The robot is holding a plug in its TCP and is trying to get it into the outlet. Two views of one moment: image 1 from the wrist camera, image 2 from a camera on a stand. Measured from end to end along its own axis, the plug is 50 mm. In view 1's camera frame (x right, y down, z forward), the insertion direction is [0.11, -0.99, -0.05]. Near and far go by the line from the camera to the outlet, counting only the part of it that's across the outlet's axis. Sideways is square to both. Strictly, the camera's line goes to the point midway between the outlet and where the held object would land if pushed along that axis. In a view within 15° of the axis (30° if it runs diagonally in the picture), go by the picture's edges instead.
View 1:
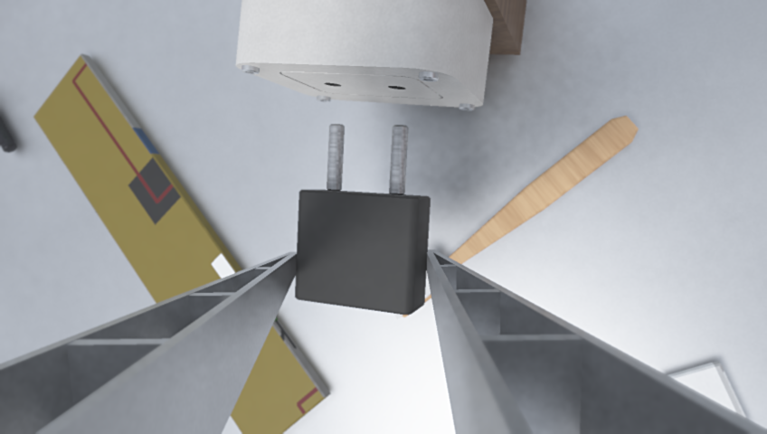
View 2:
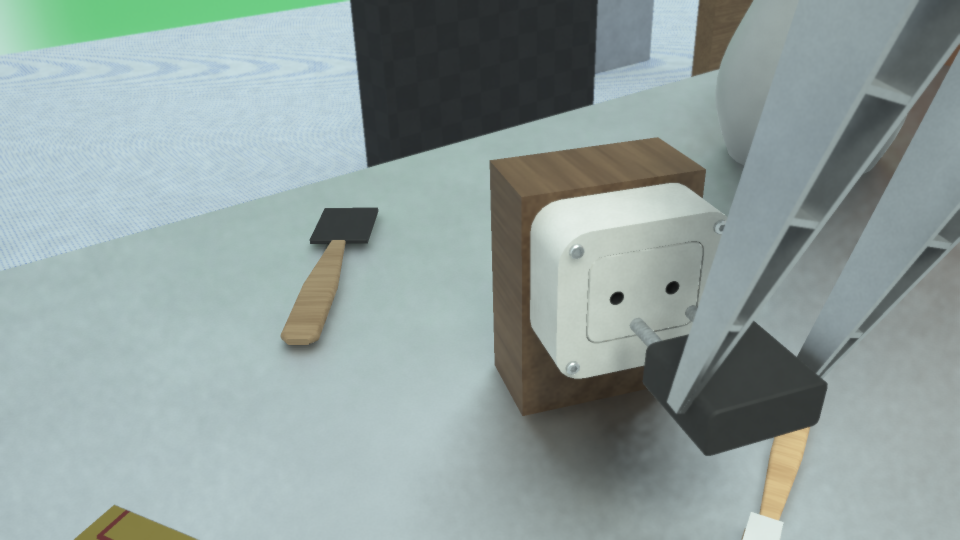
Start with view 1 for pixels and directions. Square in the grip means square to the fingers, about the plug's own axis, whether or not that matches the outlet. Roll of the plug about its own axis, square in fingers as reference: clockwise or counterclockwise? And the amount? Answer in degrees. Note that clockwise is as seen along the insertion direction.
Counterclockwise, 19°
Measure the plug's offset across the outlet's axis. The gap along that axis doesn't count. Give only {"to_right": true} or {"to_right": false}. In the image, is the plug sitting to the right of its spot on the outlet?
{"to_right": true}
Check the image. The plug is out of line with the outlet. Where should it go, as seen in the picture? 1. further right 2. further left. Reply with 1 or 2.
2
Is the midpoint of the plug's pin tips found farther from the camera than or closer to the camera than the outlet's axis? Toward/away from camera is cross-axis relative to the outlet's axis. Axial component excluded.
Farther
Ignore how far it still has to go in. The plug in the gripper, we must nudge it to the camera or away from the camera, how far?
To the camera, 2 mm.
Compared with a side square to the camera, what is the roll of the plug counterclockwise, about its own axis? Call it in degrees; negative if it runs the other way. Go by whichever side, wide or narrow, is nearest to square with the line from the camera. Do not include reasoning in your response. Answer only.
22
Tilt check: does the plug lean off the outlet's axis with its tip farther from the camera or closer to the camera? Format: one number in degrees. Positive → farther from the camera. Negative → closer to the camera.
0
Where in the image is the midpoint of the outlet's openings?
(364, 86)
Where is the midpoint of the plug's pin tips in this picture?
(368, 124)
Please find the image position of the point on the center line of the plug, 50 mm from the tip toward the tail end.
(359, 302)
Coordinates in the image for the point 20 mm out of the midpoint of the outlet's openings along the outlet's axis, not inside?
(356, 159)
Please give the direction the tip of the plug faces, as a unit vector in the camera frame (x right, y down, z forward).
[0.05, -1.00, -0.06]
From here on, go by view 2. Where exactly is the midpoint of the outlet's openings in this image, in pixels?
(644, 293)
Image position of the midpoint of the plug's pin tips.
(663, 316)
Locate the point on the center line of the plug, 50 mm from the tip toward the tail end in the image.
(767, 419)
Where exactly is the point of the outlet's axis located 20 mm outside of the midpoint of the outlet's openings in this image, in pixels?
(676, 326)
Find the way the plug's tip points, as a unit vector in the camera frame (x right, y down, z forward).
[-0.34, -0.47, 0.81]
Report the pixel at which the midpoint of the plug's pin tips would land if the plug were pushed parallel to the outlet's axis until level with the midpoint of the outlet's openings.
(647, 300)
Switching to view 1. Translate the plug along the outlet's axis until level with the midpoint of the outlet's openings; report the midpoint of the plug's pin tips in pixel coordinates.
(372, 88)
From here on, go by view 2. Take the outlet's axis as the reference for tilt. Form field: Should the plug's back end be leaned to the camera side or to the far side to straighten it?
The back end should be leaned 3° to the camera side.
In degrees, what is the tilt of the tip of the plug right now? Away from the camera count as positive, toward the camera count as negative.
-3°
